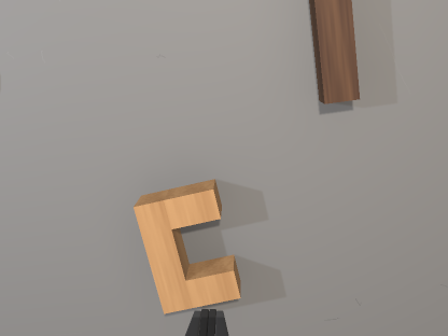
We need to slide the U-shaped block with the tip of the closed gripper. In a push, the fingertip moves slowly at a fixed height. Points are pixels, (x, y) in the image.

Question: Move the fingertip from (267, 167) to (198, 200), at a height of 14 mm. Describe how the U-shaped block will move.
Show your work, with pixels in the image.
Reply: In the image, it goes mostly left.
The center of mass is at (183, 247).
The push's line passes above the center of mass.
Pushing left, above the center of mass, turns it counterclockwise.
Answer: It slides, and turns counterclockwise by about 15° (seen from above).
